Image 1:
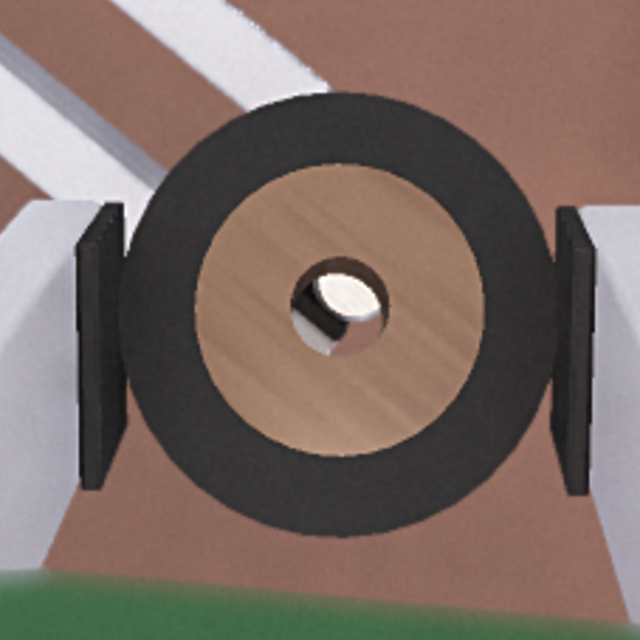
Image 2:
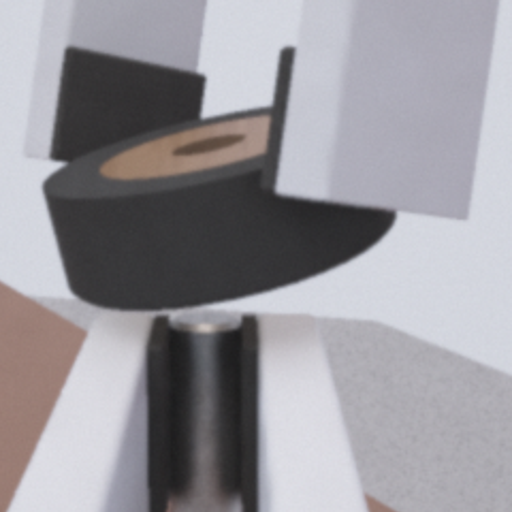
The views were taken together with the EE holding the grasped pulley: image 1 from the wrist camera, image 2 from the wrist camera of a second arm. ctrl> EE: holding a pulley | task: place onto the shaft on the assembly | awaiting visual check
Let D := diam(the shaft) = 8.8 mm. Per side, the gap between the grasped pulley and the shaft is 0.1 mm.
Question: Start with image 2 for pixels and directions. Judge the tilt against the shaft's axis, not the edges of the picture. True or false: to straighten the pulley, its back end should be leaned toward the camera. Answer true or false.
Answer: false
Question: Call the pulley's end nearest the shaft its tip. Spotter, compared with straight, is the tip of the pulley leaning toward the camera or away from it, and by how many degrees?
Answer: Away from the camera, 8°
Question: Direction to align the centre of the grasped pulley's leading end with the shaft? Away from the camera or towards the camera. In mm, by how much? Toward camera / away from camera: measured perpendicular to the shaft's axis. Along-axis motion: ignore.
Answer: 0 mm
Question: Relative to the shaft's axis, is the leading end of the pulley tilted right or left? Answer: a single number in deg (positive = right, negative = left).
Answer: 13
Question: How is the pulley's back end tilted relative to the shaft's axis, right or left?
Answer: left
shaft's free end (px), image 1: (354, 280)
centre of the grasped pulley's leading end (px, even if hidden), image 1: (336, 320)
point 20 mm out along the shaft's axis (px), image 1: (355, 310)
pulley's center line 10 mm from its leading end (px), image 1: (339, 310)
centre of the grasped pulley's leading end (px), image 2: (233, 249)
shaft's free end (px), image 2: (205, 318)
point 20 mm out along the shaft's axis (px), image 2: (204, 152)
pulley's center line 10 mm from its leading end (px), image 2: (214, 170)
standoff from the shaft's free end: 8 mm
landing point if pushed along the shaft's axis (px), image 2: (233, 317)
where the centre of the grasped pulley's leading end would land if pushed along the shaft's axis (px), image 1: (336, 307)
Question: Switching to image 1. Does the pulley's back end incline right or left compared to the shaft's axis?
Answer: right
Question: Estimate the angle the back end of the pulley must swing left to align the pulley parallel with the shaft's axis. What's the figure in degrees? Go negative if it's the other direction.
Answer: 2
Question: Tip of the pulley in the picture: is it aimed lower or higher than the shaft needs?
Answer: lower
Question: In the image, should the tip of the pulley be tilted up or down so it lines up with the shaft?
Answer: up
